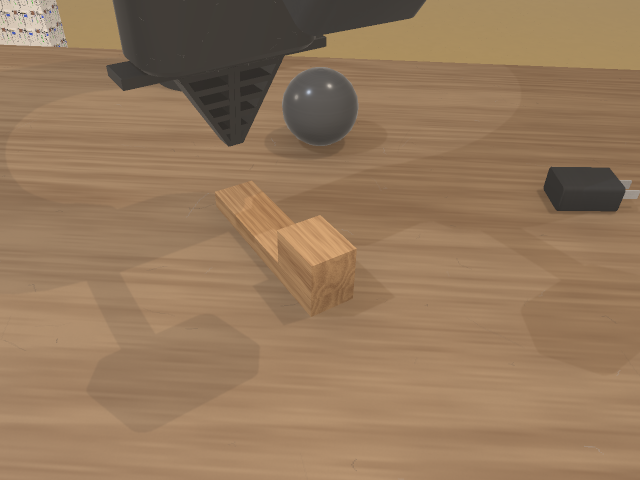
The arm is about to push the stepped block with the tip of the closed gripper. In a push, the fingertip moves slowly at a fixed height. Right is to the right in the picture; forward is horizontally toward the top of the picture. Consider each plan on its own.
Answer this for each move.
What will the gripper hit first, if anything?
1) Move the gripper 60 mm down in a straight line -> The stepped block
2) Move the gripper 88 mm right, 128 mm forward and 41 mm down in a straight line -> The ball
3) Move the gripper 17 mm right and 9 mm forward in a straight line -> Nothing
